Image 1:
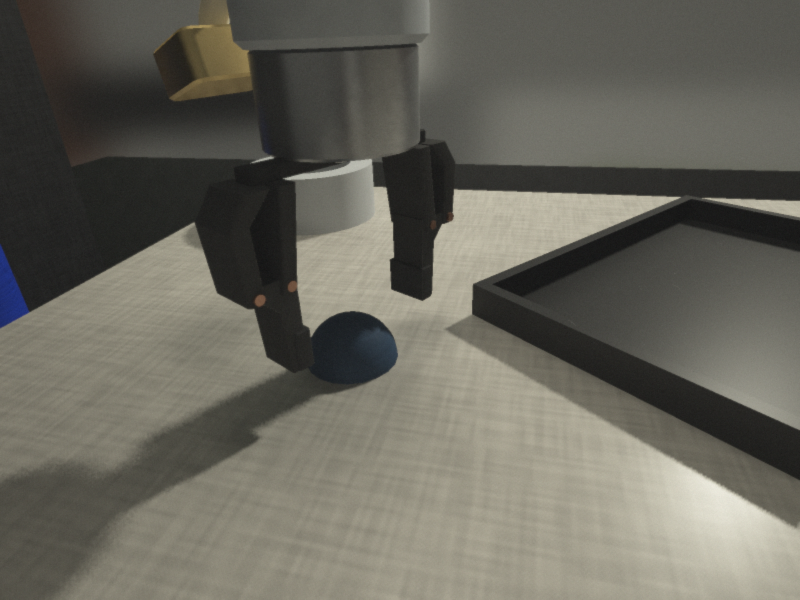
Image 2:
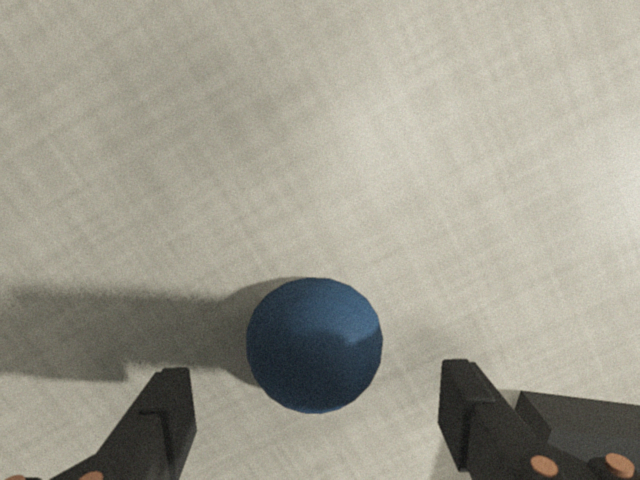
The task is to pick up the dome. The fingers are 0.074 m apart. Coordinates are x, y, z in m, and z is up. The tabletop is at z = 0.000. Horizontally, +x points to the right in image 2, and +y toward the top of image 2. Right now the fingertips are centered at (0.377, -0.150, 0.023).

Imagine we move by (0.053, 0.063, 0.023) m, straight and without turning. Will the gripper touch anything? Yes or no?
No

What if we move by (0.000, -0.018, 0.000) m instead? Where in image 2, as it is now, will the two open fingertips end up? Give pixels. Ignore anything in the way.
(198, 448) and (434, 440)

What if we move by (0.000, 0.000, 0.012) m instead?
(181, 429) and (452, 420)

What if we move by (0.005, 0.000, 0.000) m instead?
(211, 399) and (456, 391)

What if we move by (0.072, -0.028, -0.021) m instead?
(410, 422) and (606, 416)
